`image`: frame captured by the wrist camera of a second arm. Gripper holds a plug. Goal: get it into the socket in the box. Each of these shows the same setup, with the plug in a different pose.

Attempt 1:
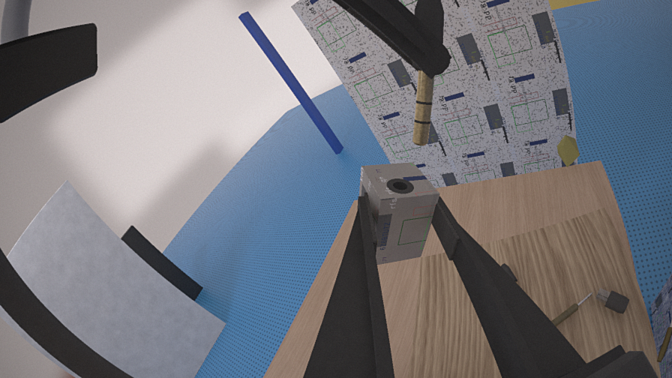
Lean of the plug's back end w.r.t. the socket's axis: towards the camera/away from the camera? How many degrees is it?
Away, 7°
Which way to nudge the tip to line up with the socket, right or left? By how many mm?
Left, 5.2 mm
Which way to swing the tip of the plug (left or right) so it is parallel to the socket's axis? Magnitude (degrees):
Left, 3°
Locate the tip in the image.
[419, 144]

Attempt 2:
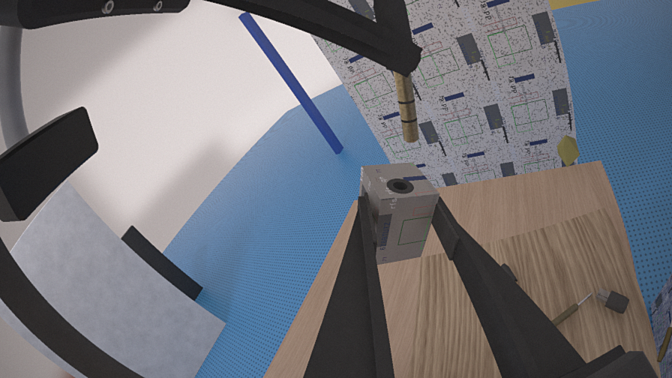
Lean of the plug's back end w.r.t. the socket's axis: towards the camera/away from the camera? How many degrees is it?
Towards, 5°
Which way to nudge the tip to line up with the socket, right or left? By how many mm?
Left, 1.6 mm
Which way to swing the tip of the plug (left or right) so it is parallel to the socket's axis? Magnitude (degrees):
Left, 14°
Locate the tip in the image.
[411, 140]

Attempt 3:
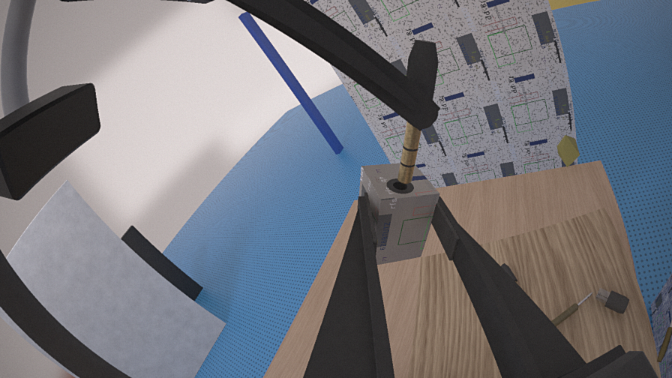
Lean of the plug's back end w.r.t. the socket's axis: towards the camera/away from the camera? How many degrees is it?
Towards, 2°
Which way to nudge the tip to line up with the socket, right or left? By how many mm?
Left, 1.4 mm
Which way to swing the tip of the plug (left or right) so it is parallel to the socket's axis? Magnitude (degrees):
Right, 1°
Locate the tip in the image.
[404, 181]

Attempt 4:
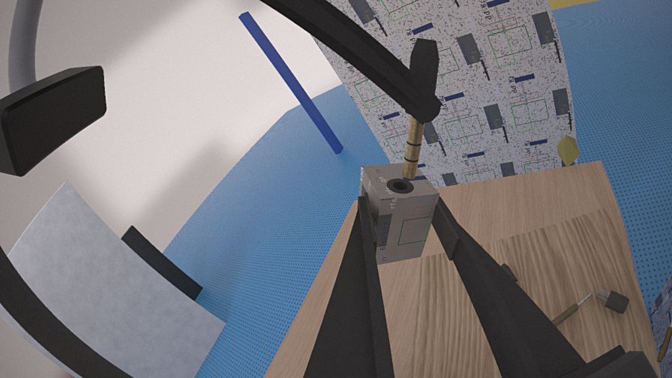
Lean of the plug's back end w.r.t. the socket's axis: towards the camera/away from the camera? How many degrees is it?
0°
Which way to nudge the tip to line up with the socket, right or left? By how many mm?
Left, 2.9 mm
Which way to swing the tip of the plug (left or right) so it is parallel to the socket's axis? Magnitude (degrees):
0°
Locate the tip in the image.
[408, 176]

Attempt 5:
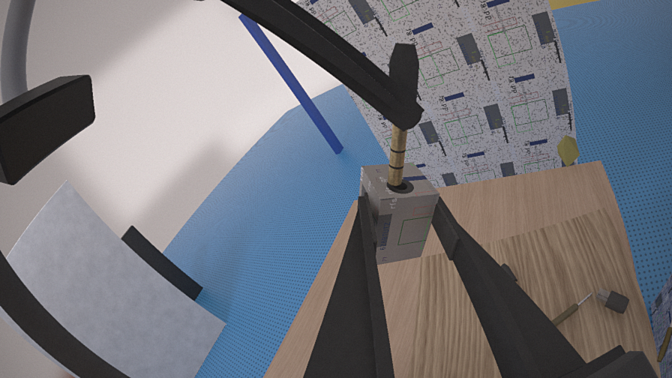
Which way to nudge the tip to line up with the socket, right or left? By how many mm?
Right, 2.8 mm
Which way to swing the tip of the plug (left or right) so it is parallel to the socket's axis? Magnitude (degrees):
Left, 2°
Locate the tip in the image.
[394, 183]

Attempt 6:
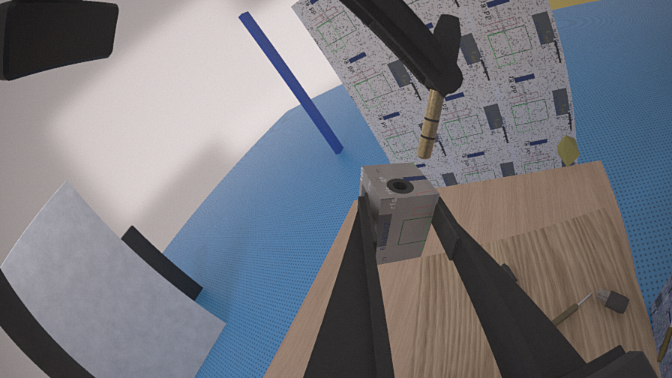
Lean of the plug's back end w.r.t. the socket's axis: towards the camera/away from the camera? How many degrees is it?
Away, 7°
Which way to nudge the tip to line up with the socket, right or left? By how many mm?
Left, 7.7 mm
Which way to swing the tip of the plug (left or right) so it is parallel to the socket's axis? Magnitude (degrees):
Right, 3°
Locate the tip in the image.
[423, 157]

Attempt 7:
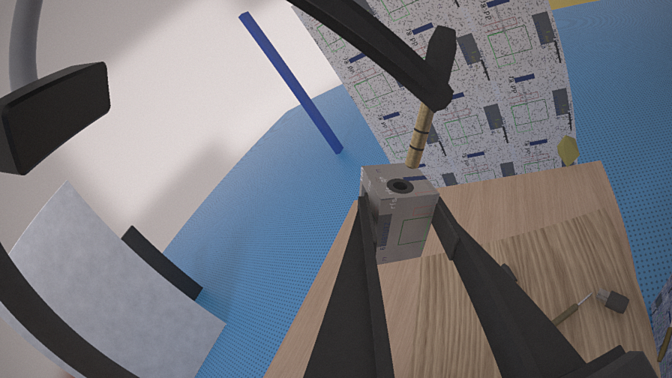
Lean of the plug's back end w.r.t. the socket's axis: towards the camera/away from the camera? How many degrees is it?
Away, 4°
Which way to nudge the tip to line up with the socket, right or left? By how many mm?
Left, 3.2 mm
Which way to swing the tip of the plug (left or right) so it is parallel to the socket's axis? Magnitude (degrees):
Right, 6°
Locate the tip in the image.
[411, 166]

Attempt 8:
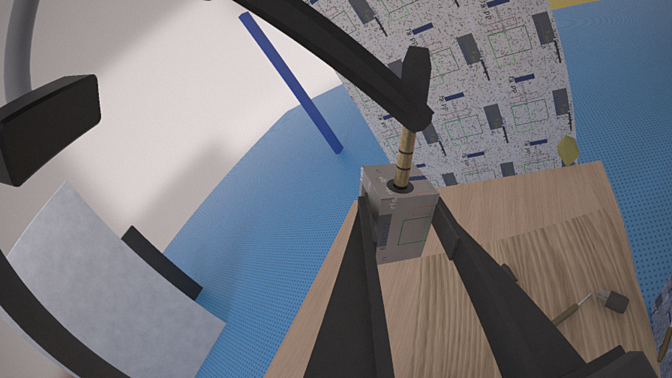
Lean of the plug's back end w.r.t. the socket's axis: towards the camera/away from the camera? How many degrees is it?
0°
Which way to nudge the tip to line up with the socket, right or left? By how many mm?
0.0 mm
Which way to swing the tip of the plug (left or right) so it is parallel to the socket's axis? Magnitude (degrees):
0°
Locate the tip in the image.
[400, 184]
